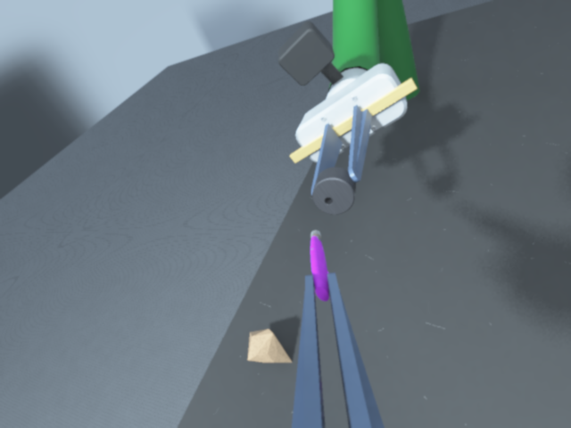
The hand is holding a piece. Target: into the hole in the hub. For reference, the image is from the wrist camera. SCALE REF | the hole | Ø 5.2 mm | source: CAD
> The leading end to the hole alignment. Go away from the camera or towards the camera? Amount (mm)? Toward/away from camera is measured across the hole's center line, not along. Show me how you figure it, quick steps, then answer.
Leading end at (315, 234), hole at (328, 201)
Gap along the axis ≈ 50.3 mm
Pushed straight in, it lands at (327, 187)
Its miss has a component of 12.8 px towards the camera
Scale that way ≈ 1.37 px/mm
Offset = 12.8 / 1.37 = 9.3 mm
=> 9.3 mm away
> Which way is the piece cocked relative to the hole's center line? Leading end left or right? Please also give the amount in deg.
7° left
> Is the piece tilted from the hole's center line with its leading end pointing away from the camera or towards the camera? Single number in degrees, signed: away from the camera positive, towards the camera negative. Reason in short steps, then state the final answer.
Leading end at (315, 234)
50 mm back along its center line: (320, 280)
If it were straight, that would be at (298, 307)
The difference has a component of 26.6 px towards the camera
At about 1.8 px/mm, that's 26.6 / 1.8 = 14.8 mm
Its back end leans asin(14.8 / 50) = 17° that way, so its leading end points away from the camera
=> 17
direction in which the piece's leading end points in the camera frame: [0.04, -0.30, 0.95]
